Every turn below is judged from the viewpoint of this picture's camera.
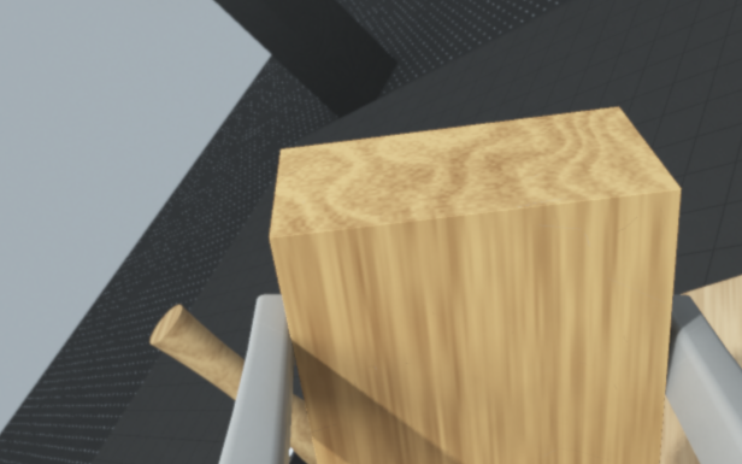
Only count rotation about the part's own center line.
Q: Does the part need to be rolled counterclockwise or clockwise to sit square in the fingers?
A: Clockwise
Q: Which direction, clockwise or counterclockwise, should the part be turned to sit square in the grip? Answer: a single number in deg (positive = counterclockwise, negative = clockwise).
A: -8
